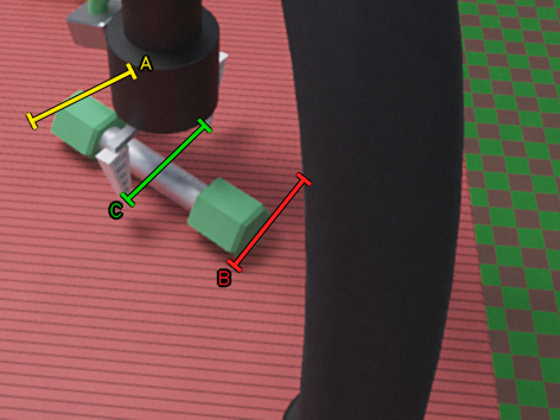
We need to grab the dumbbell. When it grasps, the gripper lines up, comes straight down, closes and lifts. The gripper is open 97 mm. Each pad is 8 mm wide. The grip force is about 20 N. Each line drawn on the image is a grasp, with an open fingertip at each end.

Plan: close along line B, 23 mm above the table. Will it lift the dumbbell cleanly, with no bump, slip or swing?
No
